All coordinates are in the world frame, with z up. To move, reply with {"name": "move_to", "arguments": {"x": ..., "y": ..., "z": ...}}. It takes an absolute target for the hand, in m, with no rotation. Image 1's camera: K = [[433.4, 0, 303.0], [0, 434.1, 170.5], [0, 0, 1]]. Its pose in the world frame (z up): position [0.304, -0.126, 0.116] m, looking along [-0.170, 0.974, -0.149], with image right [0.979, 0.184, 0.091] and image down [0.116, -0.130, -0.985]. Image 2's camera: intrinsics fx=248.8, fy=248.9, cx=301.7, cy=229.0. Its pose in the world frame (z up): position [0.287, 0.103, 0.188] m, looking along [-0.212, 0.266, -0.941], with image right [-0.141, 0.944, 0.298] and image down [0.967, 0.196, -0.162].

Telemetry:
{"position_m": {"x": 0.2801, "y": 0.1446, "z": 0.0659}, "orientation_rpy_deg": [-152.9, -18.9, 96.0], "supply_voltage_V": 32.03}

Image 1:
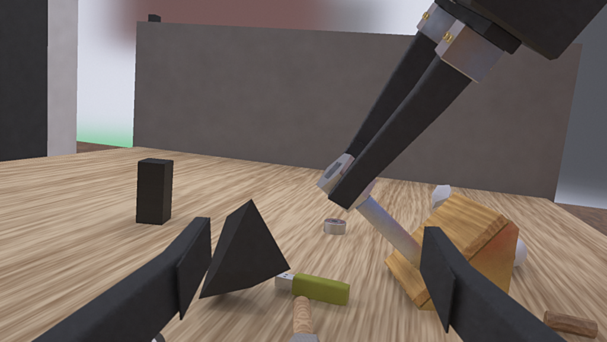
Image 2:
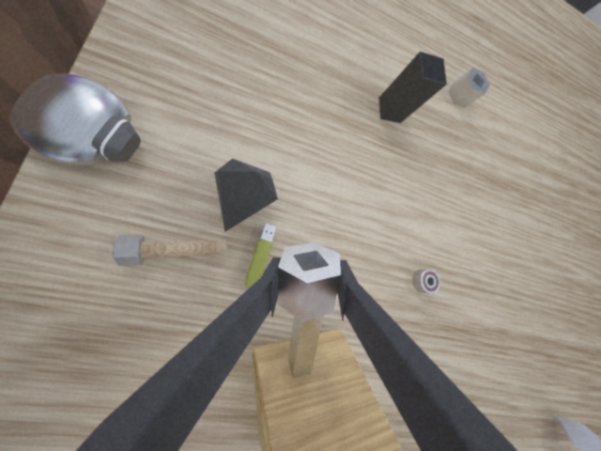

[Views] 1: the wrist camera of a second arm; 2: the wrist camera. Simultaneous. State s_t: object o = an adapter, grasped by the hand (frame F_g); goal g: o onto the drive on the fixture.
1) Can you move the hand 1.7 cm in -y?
{"name": "move_to", "arguments": {"x": 0.2801, "y": 0.1276, "z": 0.0659}}

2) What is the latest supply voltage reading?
32.03 V
